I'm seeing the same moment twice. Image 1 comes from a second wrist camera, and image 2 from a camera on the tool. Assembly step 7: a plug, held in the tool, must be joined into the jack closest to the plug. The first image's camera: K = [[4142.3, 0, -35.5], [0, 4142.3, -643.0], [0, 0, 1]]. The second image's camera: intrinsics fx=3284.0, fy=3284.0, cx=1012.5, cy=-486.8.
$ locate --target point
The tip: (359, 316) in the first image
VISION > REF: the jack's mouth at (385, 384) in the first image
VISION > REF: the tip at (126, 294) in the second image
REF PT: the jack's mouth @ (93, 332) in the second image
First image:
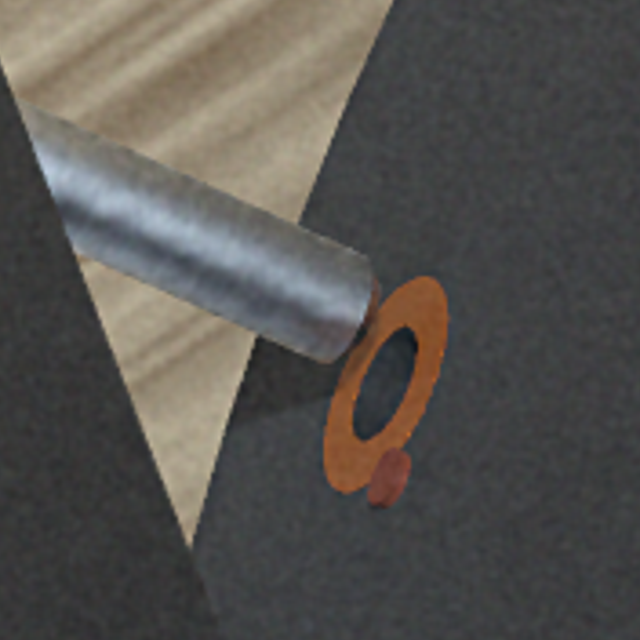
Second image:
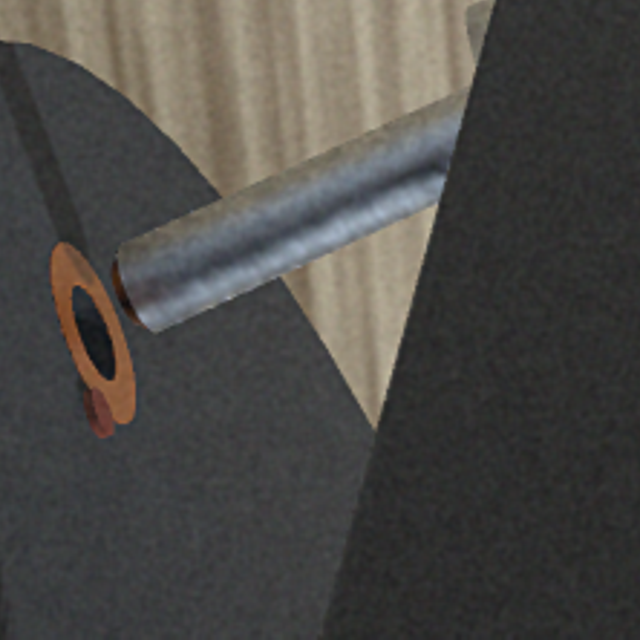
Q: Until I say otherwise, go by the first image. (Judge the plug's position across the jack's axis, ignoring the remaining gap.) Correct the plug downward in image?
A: Yes
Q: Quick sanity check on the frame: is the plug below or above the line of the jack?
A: Above
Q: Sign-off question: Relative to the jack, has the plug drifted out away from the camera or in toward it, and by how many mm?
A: Out away from the camera, 1.6 mm
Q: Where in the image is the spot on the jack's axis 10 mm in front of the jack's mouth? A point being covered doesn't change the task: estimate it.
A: (137, 262)
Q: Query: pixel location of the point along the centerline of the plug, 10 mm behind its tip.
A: (108, 203)
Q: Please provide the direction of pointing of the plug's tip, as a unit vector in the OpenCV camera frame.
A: [0.88, 0.43, 0.18]
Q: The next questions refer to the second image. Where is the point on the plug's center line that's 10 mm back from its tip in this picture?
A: (344, 194)
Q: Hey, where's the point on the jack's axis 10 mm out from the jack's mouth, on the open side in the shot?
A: (317, 237)
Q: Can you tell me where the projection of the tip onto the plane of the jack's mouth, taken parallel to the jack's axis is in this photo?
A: (98, 306)
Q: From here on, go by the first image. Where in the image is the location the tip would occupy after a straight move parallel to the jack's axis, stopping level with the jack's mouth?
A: (390, 331)
